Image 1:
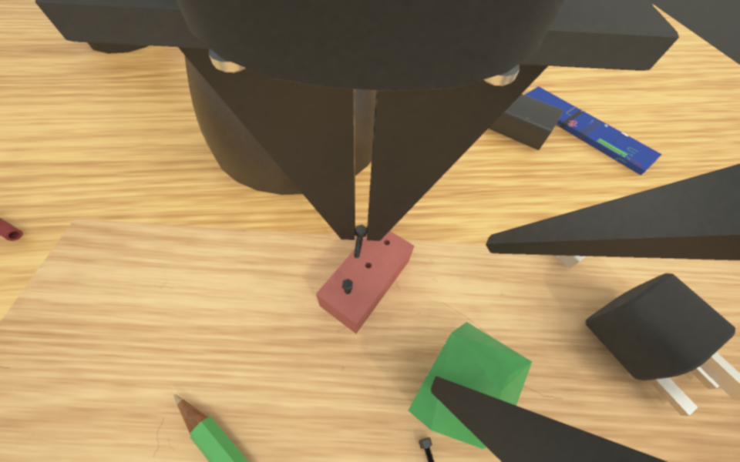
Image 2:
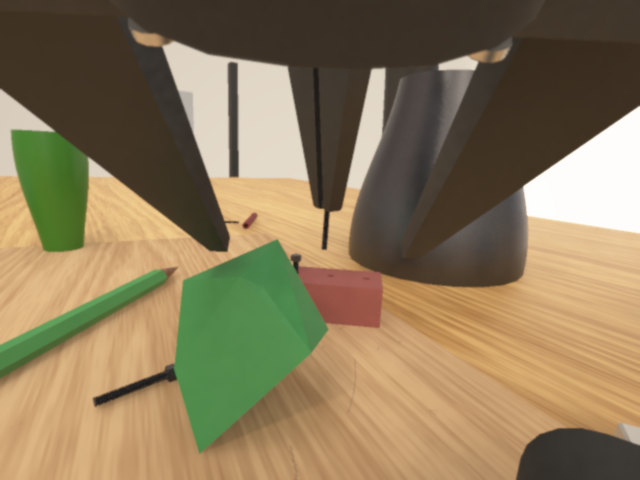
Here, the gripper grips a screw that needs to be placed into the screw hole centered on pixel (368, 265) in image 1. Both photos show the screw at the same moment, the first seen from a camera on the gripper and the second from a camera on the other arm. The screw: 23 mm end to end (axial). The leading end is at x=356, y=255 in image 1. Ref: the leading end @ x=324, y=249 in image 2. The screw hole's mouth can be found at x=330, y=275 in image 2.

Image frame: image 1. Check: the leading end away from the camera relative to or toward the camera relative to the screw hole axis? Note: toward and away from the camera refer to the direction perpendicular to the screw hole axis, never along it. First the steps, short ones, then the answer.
Image 1: leading end at x=356, y=255, screw hole at x=368, y=265
Image 2: leading end at x=324, y=249, screw hole at x=330, y=275
Let g be the gap along the axis, d the offset away from image 1's camera, and s the offset to the right in image 1
s ≈ -5.9 mm
In image 1 it looks 3.9 mm out along the axis: 0.44 g + 0.9 d + 0.04 s = 3.9
In image 2 it looks 12.4 mm out along the axis: 0.95 g + 0.16 d - 0.28 s = 12.4
Solving: g = 11.5 mm, d = -1.0 mm
Answer: Toward
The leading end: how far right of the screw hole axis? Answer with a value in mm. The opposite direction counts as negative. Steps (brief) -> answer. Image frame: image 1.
Leading end at x=356, y=255, screw hole at x=368, y=265
Gap along the axis ≈ 11.5 mm
Pushed straight in, it lands at x=356, y=266
Its miss has a component of 11.8 px left
Scale that way ≈ 2.0 px/mm
Offset = 11.8 / 2.0 = 5.9 mm
Answer: -5.9
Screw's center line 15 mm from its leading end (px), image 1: x=359, y=239
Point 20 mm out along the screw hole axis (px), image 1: x=370, y=245
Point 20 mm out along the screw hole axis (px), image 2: x=332, y=234
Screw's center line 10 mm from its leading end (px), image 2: x=325, y=229
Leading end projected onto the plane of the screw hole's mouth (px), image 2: x=323, y=272
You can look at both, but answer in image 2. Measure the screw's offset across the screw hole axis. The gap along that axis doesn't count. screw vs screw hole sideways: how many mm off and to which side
3.7 mm, left
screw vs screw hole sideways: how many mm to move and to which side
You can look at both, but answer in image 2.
3.7 mm, right
